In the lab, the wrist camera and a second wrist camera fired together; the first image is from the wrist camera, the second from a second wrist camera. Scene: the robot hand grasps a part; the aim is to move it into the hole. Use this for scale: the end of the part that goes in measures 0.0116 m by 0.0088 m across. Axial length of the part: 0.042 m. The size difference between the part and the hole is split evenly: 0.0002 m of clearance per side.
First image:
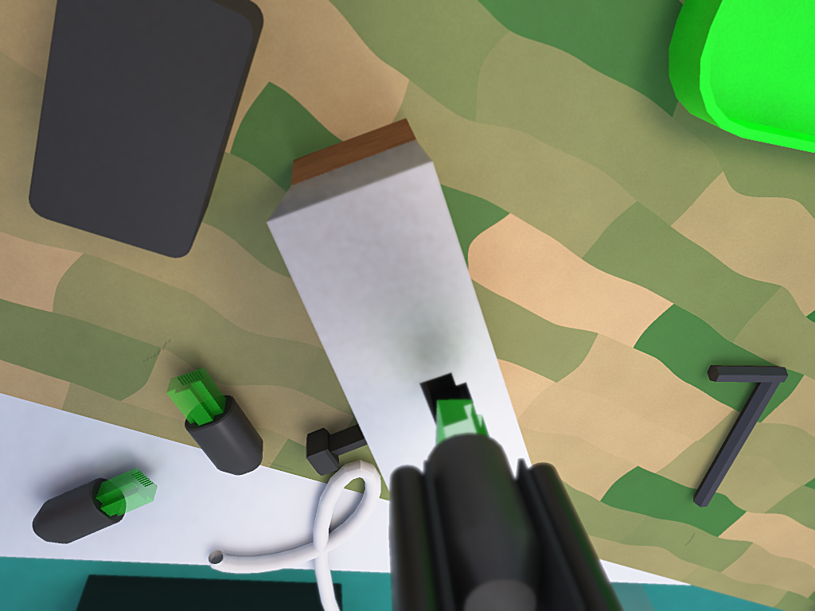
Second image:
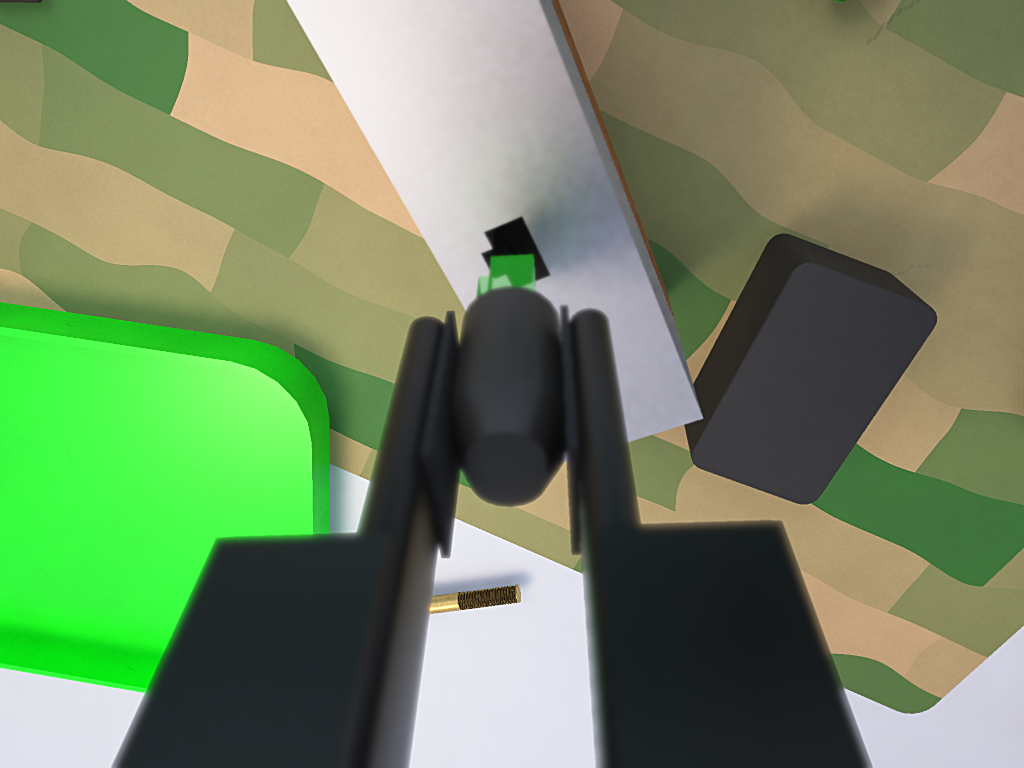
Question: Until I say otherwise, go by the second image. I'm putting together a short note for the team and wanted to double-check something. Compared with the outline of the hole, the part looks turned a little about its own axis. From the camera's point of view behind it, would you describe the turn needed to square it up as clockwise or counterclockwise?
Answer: Counterclockwise
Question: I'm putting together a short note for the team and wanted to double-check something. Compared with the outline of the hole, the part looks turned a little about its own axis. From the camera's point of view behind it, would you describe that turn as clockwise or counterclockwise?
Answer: Clockwise
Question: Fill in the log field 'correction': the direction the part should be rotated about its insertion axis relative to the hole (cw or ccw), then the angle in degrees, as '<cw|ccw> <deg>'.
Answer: ccw 21
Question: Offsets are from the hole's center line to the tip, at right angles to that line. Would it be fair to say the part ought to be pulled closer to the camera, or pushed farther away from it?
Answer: pulled
